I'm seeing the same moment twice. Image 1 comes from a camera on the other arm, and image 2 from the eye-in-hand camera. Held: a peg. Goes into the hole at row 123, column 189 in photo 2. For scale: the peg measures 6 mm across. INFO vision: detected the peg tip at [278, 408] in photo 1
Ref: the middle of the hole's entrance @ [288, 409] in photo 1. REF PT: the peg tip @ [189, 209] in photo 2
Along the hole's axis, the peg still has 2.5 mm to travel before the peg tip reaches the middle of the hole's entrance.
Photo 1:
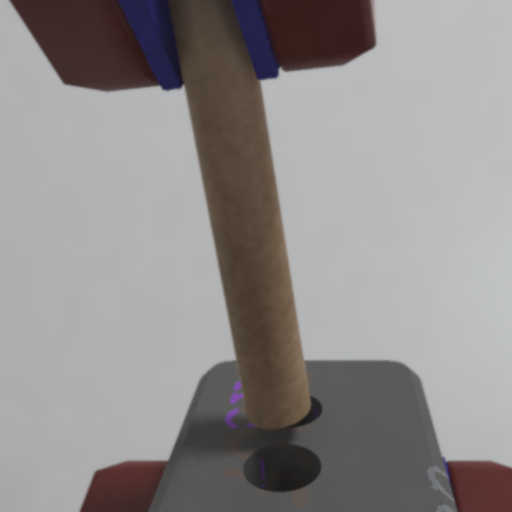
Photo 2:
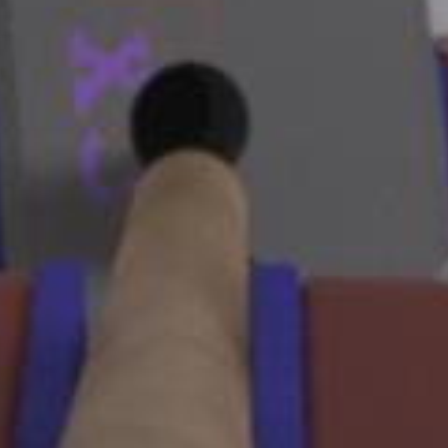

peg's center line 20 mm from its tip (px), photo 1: [243, 204]
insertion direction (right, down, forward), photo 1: [0.00, 0.97, 0.22]
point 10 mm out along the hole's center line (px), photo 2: [207, 132]
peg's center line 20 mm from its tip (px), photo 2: [178, 296]
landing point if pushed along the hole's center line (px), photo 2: [185, 205]
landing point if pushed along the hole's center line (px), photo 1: [279, 433]
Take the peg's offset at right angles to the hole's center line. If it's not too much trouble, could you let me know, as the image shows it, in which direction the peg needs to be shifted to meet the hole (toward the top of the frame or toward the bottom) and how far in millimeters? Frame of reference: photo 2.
Toward the top of the frame, 4.3 mm
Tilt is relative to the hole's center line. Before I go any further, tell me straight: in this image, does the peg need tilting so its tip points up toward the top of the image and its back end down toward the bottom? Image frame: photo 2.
No
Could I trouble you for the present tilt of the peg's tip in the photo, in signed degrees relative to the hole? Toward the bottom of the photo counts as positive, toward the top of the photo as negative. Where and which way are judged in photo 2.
-5°
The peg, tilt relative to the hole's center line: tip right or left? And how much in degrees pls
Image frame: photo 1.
7 degrees right
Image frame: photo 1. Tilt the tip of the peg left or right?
Left
